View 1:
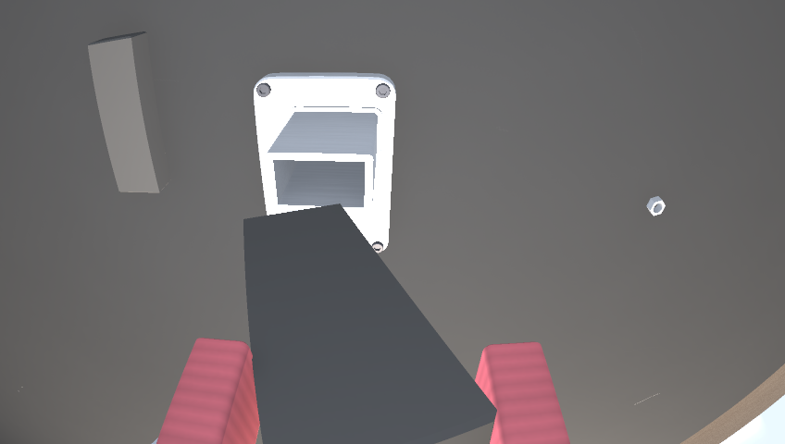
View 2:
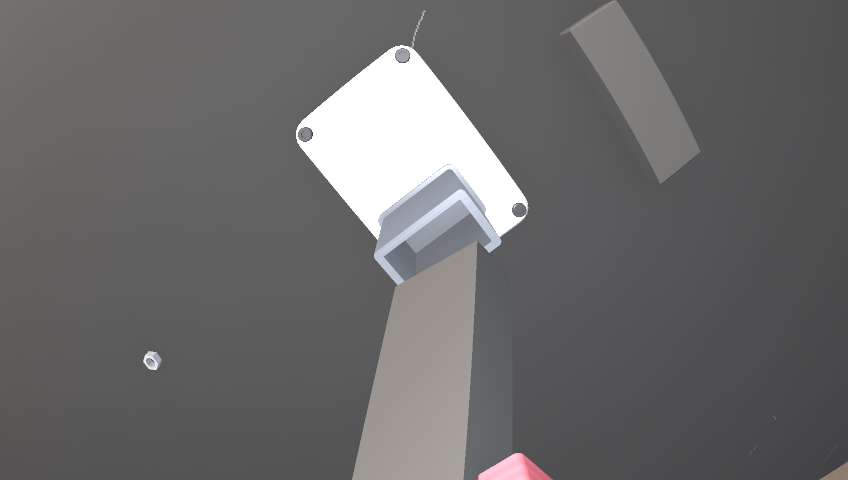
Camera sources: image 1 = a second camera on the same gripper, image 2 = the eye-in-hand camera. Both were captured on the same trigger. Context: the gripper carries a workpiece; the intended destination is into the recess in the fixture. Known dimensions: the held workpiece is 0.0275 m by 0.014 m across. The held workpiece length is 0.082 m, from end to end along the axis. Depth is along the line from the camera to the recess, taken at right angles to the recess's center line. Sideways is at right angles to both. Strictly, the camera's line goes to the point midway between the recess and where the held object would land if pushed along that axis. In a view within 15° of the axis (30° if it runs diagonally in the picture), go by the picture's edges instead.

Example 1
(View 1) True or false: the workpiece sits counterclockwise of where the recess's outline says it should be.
True.

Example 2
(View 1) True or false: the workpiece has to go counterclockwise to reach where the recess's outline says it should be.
False.

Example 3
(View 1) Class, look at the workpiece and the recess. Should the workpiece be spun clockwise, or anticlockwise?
clockwise

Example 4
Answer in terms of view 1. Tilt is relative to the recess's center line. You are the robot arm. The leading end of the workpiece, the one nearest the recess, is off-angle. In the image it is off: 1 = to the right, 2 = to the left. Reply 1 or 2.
2

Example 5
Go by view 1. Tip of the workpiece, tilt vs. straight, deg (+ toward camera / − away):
-18°

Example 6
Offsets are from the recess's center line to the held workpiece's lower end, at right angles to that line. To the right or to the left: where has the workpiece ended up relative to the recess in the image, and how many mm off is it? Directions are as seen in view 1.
To the left, 2.4 mm

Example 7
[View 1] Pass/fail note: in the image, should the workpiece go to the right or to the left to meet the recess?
To the right
